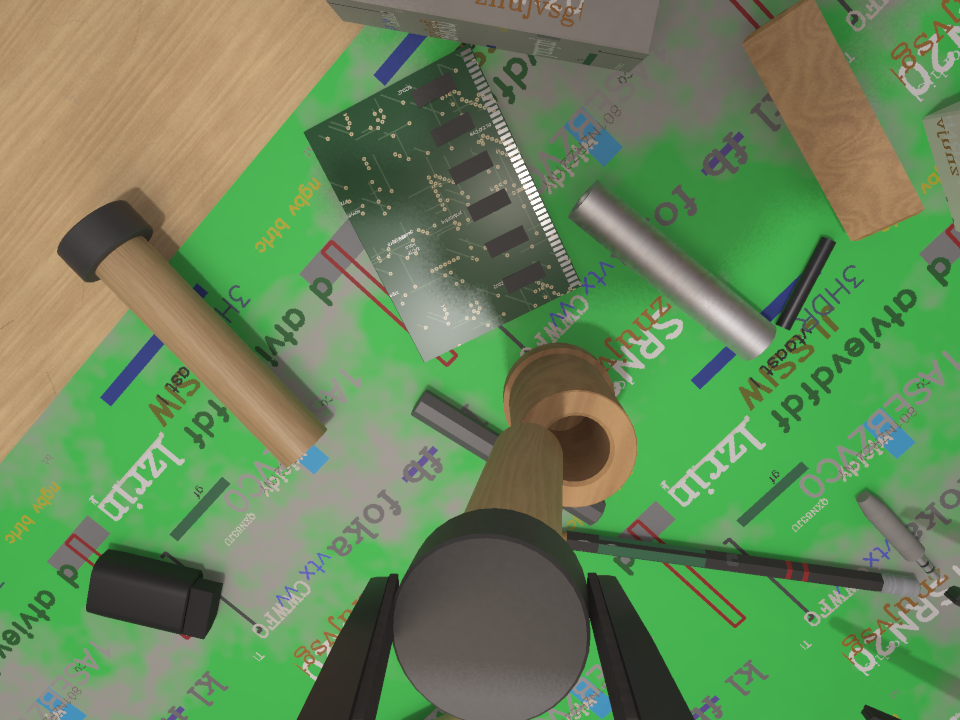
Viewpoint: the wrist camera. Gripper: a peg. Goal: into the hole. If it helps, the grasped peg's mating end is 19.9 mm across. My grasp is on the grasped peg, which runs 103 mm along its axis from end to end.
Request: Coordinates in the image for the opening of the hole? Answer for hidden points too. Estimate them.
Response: (575, 450)
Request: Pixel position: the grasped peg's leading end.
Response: (527, 457)
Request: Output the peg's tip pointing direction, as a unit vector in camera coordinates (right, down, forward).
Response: [0.12, -0.11, 0.99]
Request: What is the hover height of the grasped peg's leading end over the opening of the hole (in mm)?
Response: 9.8
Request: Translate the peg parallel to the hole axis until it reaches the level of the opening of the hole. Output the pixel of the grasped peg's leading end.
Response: (525, 445)
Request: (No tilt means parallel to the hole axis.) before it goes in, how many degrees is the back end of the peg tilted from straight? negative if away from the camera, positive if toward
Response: +8°
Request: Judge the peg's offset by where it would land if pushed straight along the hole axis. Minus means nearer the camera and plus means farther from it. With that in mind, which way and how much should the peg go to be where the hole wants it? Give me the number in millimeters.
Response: +4.8 mm
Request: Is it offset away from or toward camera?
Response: Toward
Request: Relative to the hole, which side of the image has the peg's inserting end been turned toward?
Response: Right
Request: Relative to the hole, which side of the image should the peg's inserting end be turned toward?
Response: Left
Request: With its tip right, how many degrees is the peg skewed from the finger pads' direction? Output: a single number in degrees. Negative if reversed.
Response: 6
